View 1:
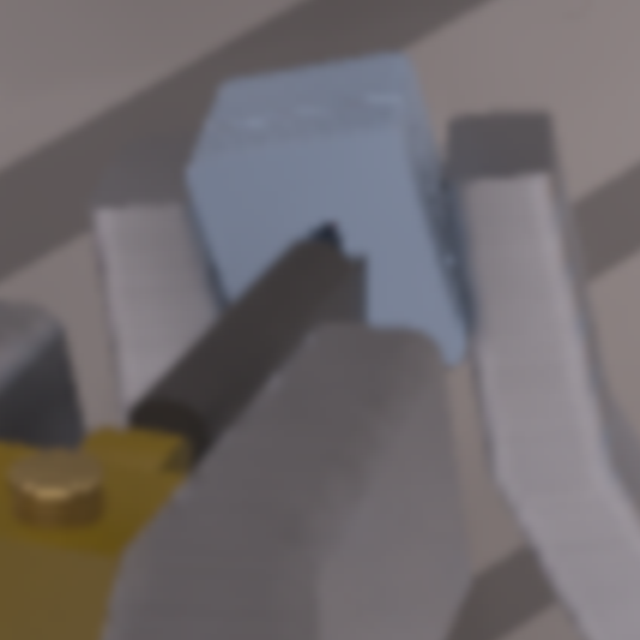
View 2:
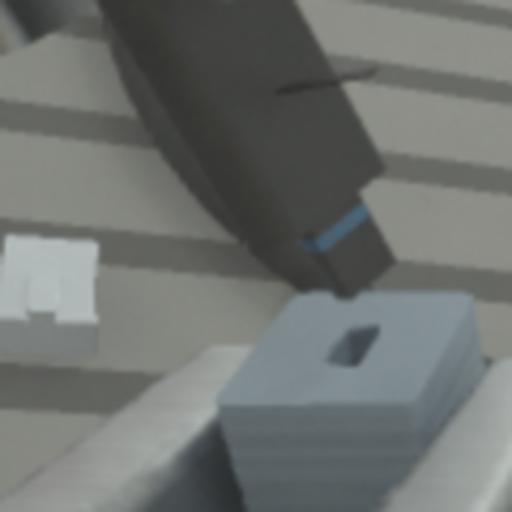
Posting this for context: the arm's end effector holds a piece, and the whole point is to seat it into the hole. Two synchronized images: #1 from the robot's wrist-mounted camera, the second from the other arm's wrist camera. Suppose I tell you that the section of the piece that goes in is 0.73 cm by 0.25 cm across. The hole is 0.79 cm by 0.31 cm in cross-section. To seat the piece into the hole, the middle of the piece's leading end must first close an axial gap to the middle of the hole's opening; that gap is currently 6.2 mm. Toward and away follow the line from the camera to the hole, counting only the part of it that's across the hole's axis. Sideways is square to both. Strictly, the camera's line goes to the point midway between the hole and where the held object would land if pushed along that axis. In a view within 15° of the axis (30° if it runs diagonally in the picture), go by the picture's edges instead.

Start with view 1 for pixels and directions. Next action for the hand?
Tilt the piece's tail end 15° to the right and 8° toward the viewer, pivoting on its leading end. Turn it 18° anticlockwise, as seen from its tail end. Shift the piece 0.002 m to the left and 0.001 m away from the viewer. Then slide it straight in.

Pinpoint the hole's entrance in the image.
(330, 268)

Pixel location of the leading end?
(353, 290)

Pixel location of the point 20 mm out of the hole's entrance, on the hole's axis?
(310, 365)

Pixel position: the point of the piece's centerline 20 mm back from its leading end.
(252, 405)

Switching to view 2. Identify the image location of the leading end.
(364, 282)

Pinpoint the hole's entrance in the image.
(352, 345)

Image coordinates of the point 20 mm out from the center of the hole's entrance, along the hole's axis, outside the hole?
(303, 133)

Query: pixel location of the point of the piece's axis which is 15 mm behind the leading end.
(274, 127)

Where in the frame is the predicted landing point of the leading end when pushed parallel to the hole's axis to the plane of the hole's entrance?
(378, 344)

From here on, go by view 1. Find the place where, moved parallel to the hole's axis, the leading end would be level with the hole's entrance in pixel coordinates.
(357, 262)

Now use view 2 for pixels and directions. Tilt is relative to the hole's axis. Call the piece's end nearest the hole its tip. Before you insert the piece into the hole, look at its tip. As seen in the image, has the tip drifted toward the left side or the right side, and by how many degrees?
The right side, 16 degrees

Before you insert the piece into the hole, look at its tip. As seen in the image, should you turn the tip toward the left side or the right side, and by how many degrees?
The left side, 16 degrees
